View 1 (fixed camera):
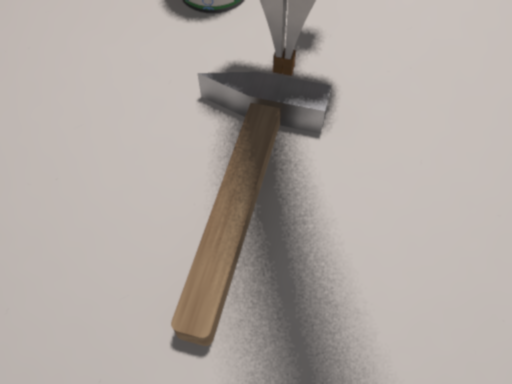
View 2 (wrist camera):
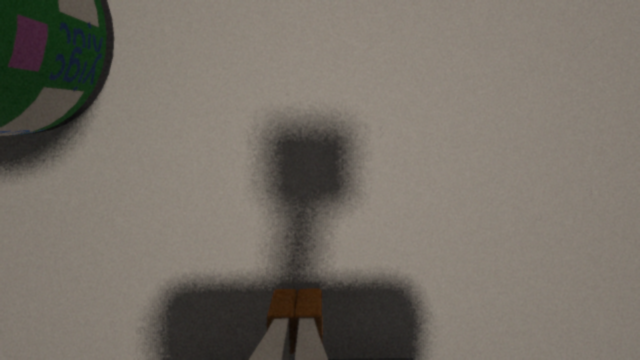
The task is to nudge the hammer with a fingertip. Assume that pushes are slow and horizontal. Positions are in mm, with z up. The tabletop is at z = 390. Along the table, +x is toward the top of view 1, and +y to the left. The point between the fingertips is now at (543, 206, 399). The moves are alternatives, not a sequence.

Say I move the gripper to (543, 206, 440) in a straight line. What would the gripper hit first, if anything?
Nothing

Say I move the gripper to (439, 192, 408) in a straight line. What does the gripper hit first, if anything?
The hammer

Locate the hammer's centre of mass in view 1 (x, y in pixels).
(270, 109)
